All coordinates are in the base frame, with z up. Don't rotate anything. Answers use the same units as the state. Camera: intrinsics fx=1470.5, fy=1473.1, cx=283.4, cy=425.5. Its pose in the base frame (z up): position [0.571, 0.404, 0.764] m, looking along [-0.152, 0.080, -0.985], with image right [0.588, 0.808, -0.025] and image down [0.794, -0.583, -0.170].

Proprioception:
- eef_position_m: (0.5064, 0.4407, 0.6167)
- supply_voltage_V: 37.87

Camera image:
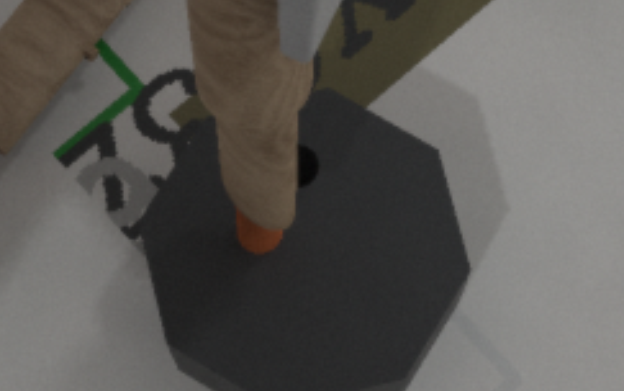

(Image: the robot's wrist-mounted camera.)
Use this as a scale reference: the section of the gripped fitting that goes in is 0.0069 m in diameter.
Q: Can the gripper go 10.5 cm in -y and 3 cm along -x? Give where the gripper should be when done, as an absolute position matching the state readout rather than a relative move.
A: (0.4764, 0.3357, 0.6167)
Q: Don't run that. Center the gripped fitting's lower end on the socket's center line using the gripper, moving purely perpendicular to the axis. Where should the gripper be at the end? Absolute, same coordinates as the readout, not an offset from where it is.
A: (0.5008, 0.4519, 0.6167)
